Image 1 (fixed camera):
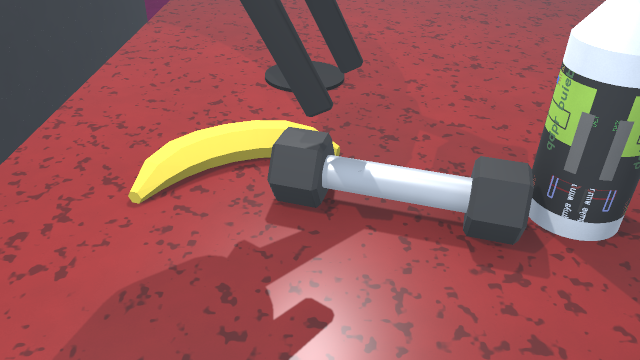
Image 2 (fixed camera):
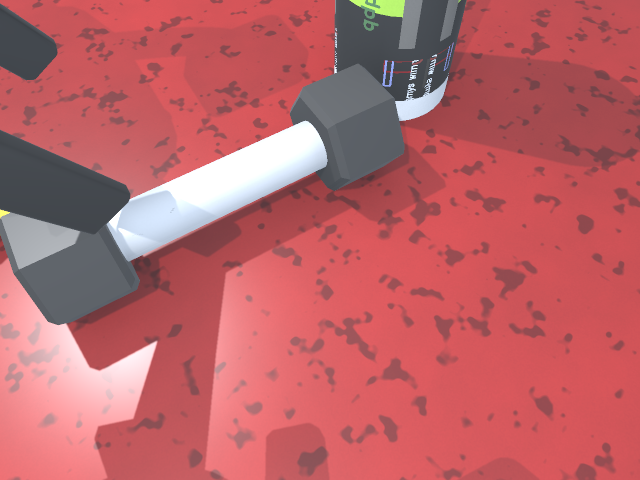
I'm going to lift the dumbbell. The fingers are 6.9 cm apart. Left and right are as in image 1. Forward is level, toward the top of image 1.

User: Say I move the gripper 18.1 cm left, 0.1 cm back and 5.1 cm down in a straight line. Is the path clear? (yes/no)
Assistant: yes
